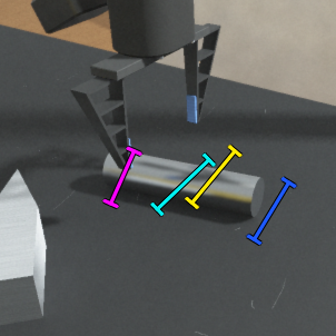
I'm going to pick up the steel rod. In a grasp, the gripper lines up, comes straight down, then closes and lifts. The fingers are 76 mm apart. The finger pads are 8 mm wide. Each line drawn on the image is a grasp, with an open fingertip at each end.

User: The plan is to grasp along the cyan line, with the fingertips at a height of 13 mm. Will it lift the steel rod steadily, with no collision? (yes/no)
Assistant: yes
